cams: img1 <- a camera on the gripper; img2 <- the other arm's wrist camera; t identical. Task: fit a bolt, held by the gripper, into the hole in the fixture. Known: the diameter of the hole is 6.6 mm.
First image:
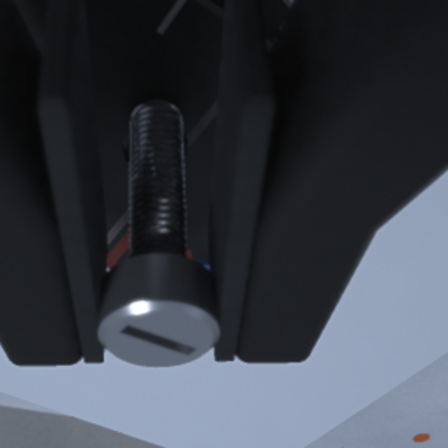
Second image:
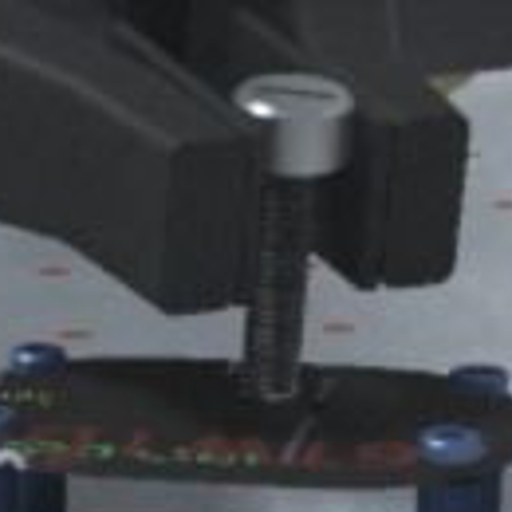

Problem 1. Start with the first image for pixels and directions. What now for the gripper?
Swing the bolt's back end 8° nearer to the camera, pivoting on its leading end. Move the bolt 3.7 mm further from the camera. Then slide it straight in.
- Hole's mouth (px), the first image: [155, 148]
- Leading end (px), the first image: [156, 119]
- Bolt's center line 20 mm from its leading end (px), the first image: [158, 293]
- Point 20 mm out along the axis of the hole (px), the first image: [159, 297]
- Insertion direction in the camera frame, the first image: [-0.02, -0.78, 0.63]
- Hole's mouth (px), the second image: [286, 407]
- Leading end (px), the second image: [268, 390]
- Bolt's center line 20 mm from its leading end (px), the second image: [289, 149]
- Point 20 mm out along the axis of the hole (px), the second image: [295, 154]
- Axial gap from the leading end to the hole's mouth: 0.5 mm
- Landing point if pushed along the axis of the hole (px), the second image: [268, 396]
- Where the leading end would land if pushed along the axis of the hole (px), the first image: [156, 116]

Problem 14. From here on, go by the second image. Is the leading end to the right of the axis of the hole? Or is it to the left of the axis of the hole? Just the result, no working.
Left

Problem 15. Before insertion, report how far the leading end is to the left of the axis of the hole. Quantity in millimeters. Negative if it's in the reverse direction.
1.5
